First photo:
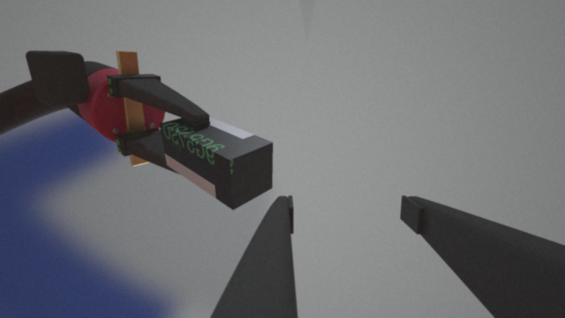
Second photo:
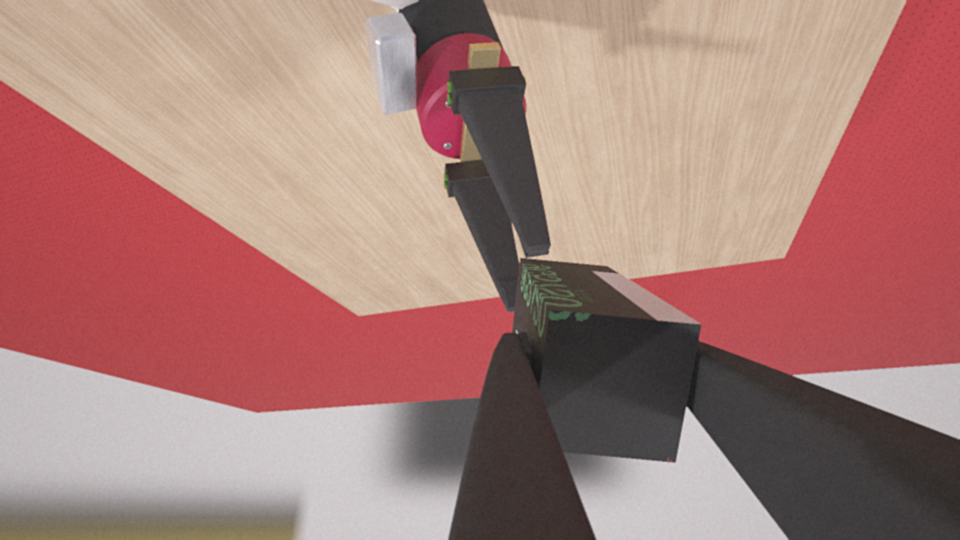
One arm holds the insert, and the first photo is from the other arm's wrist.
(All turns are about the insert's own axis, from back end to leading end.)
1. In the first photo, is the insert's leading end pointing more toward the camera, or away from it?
toward
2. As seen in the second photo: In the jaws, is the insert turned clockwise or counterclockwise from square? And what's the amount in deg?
6° clockwise
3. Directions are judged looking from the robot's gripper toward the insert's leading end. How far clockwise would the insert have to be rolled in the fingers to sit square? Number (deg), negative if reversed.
-6
